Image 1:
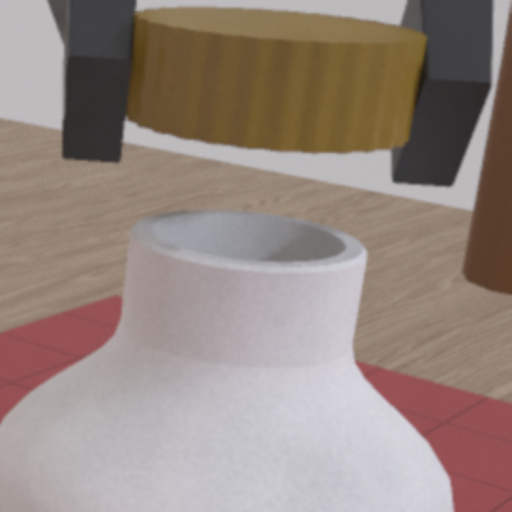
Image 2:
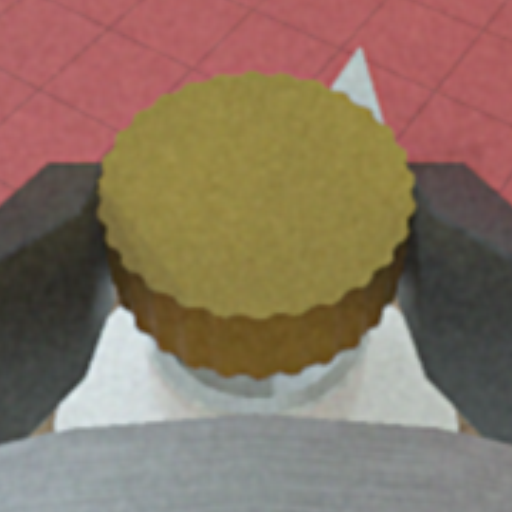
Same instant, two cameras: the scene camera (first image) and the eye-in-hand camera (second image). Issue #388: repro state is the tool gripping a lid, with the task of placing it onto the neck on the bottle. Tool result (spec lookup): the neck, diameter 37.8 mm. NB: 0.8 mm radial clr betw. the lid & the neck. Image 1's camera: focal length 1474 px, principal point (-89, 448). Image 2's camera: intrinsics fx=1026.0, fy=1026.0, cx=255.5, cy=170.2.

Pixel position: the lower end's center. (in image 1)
(263, 125)
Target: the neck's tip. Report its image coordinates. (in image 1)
(247, 236)
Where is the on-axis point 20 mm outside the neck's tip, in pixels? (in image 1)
(264, 112)
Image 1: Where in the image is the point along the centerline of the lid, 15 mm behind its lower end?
(277, 27)
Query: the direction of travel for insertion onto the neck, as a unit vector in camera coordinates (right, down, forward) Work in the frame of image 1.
[-0.04, 0.92, 0.39]
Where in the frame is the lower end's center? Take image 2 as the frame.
(256, 249)
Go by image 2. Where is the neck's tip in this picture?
(256, 312)
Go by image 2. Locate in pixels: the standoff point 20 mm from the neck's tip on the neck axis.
(256, 239)
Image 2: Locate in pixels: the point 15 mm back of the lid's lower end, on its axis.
(255, 185)
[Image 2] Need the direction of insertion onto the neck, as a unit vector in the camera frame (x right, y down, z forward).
[0.00, 0.65, 0.76]
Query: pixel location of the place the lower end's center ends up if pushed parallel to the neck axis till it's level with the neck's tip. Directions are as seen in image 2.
(256, 313)
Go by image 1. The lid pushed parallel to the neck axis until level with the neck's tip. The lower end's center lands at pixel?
(248, 236)
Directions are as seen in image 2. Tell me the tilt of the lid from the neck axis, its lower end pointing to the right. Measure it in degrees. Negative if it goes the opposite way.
0
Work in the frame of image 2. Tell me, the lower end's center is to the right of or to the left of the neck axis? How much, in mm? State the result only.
0 mm
